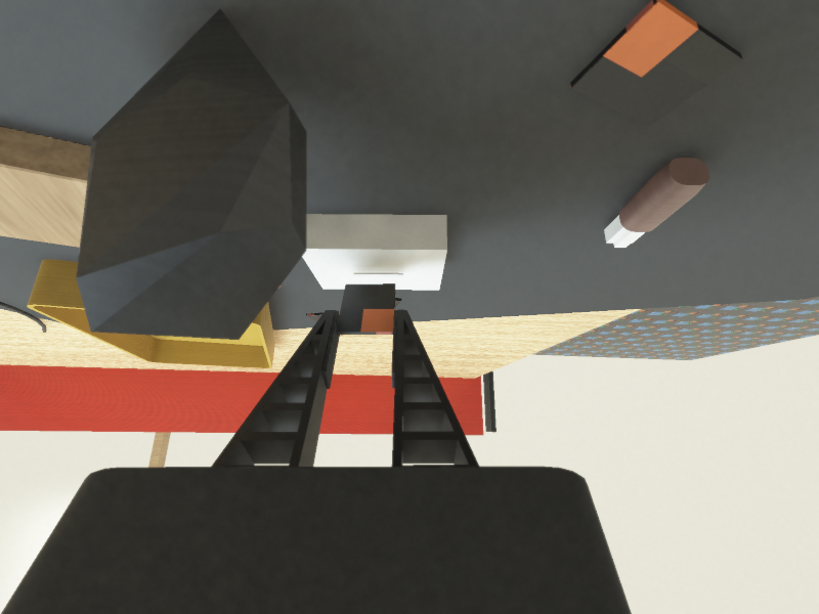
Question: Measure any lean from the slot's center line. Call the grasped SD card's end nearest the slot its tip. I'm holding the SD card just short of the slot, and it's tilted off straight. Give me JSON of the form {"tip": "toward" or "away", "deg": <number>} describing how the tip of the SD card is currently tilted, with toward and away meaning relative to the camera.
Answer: {"tip": "away", "deg": 30}
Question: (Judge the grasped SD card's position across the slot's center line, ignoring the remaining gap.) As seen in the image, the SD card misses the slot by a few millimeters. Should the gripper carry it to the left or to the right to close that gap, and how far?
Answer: To the right, 3.5 mm
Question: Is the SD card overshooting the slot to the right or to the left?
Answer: left
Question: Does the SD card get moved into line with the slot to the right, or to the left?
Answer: right
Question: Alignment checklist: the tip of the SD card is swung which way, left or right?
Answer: right
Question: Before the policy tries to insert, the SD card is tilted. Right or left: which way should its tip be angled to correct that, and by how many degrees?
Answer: Left, 2 degrees
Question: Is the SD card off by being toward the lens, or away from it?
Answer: Toward the lens, 3.6 mm.
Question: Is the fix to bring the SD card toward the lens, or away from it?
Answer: Away from the lens, 3.6 mm.
